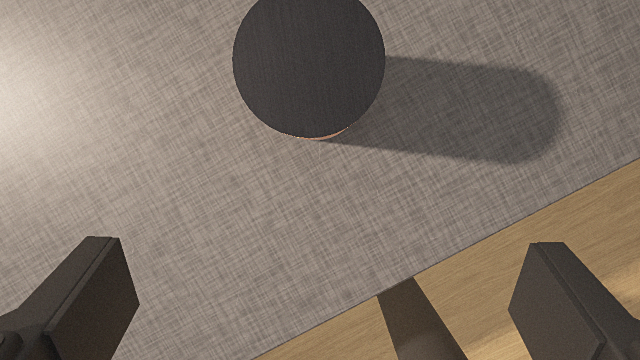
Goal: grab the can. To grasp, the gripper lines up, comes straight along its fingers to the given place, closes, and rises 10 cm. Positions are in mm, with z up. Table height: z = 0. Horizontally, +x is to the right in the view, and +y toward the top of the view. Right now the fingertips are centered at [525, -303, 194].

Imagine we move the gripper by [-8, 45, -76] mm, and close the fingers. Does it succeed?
No

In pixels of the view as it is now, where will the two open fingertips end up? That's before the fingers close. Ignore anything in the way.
[190, 120] and [422, 122]

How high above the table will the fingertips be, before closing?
118 mm
